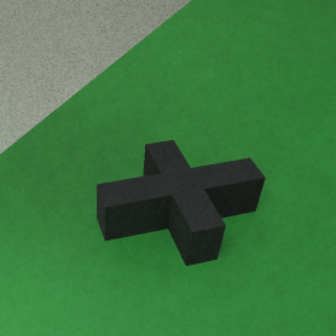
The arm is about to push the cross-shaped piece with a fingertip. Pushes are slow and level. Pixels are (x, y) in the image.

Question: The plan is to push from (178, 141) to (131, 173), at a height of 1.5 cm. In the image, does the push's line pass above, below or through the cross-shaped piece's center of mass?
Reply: Above it

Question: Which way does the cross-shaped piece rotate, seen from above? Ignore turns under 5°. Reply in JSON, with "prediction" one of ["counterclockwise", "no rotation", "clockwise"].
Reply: {"prediction": "counterclockwise"}
